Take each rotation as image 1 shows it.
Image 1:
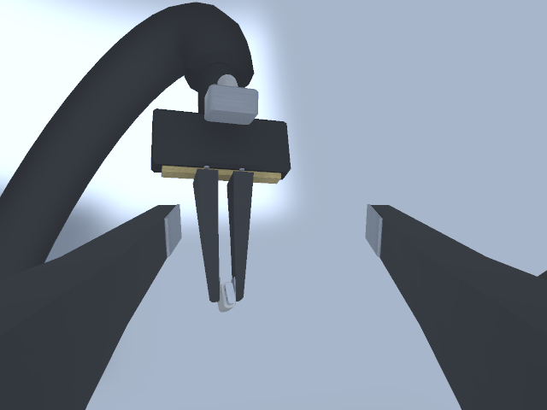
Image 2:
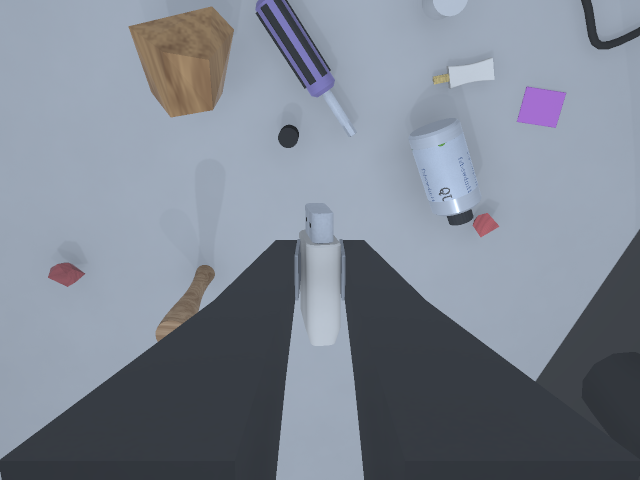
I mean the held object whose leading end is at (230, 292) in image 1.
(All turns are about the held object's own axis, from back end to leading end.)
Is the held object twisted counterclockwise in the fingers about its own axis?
yes
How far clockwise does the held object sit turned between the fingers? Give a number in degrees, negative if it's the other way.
-9
